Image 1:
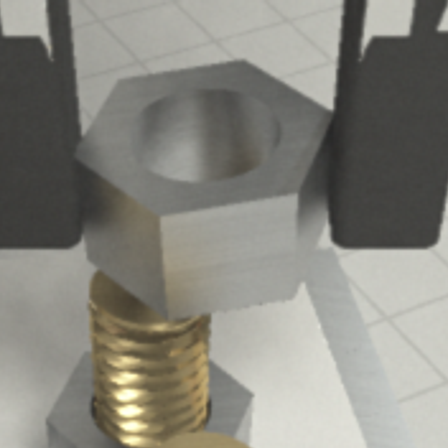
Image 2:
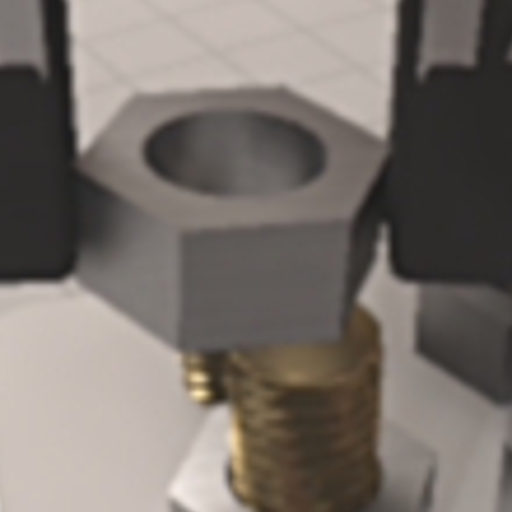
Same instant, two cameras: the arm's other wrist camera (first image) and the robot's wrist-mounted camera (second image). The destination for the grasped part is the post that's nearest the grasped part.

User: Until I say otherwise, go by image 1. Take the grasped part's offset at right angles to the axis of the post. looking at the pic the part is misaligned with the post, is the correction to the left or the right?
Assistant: to the left
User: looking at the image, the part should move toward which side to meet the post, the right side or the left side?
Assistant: the left side
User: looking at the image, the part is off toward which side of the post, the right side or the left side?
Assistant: the right side
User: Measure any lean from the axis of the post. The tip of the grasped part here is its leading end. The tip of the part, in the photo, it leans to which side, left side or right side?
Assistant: right
